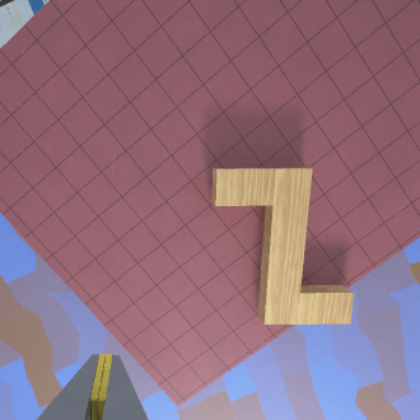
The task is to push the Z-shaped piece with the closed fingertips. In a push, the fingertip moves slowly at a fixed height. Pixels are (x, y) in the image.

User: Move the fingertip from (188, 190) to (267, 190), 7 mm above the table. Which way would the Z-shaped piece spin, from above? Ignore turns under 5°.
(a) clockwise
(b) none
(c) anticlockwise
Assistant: a
